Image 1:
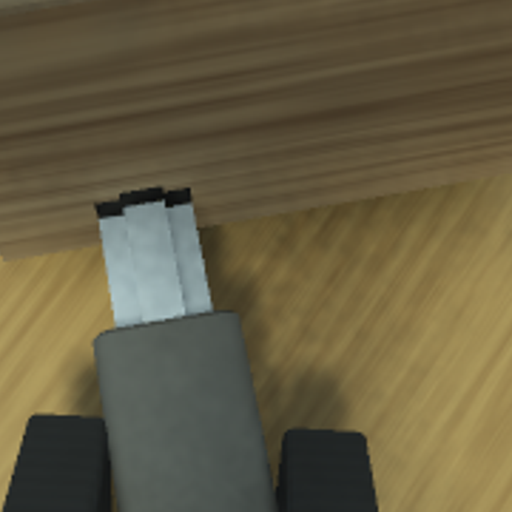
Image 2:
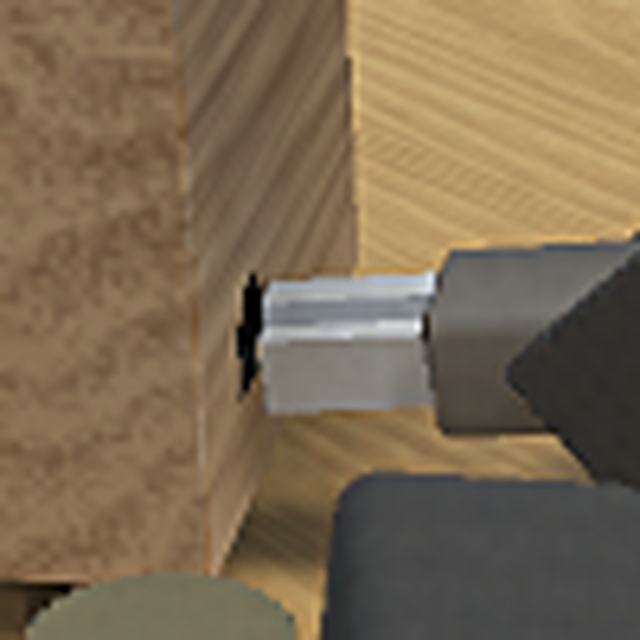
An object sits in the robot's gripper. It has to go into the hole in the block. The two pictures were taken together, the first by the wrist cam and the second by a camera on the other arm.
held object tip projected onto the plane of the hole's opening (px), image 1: (144, 207)
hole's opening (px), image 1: (144, 204)
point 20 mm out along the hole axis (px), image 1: (171, 360)
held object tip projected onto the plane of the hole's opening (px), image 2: (253, 350)
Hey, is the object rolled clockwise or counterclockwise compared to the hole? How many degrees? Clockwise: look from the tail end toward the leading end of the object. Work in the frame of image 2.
0 degrees
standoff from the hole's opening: 1.7 mm
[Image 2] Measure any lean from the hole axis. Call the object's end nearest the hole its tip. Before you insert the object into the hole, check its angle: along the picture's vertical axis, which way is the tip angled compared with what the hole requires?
Down
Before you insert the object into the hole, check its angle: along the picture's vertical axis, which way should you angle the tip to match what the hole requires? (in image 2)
Up
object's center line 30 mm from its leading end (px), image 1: (188, 454)
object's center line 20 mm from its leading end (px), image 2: (501, 340)
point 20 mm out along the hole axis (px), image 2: (482, 349)
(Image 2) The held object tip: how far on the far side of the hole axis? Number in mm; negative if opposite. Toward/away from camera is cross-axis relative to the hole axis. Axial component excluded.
0.4
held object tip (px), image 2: (272, 351)
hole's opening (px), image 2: (252, 340)
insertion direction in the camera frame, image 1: [-0.18, -0.96, 0.22]
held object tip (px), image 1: (146, 220)
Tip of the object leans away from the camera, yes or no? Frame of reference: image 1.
Yes
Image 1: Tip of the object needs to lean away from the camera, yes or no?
No
